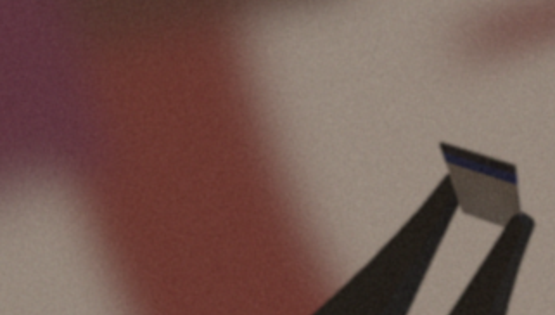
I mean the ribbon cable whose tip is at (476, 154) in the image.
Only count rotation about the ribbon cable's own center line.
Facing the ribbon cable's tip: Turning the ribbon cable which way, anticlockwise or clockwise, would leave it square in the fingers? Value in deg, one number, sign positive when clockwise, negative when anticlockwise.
16
